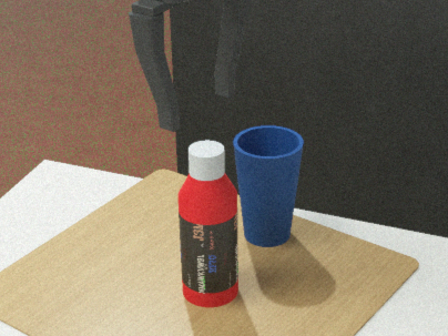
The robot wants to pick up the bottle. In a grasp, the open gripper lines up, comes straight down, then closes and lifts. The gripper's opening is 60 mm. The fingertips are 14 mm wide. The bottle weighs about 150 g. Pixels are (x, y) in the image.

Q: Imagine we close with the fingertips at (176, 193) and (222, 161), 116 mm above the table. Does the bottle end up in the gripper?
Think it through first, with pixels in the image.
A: Way in: clear.
The fingers overlap it by 22 mm from their tips.
Width at the pads: 29 mm
Once gripped, the pads press on it head-on.
Weight: about 150 g
Center of mass: (208, 233), 1 mm horizontally from the middle of where it's gripped
The pads can hold that.
Answer: Yes
